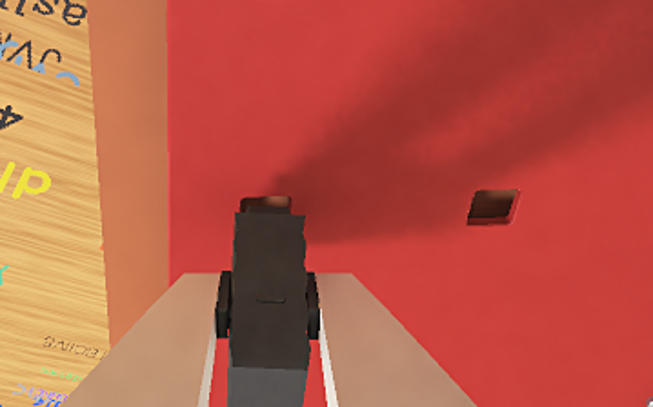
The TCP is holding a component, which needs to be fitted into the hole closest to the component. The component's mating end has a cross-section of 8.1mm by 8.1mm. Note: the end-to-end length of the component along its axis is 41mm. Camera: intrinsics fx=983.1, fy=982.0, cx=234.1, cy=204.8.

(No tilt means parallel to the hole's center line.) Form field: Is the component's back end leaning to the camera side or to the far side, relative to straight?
The back end leans 2° to the camera side.

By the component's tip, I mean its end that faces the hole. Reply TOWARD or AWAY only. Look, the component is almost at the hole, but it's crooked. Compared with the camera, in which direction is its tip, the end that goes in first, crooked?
AWAY

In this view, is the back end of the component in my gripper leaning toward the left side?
Yes
